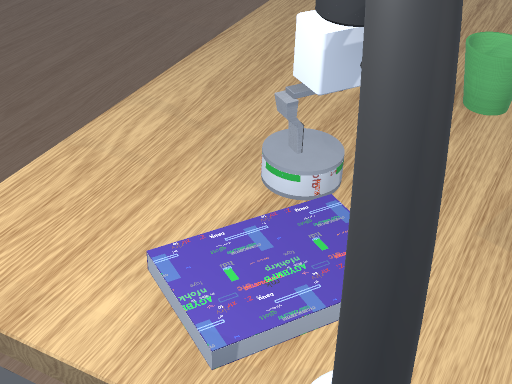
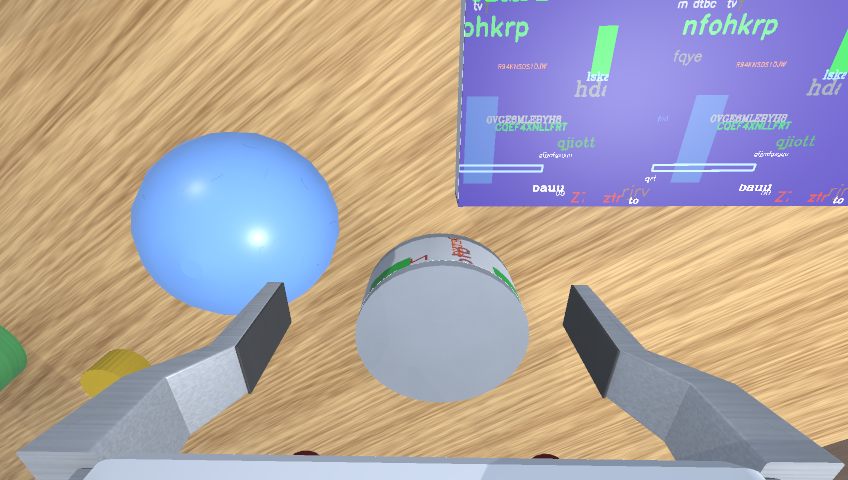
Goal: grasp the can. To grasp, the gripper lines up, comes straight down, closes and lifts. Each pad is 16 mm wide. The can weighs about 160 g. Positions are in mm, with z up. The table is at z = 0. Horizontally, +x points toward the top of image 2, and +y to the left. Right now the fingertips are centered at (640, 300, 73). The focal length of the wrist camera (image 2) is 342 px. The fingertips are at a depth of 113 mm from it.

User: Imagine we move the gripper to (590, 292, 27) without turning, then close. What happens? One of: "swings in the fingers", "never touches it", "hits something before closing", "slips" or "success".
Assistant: success
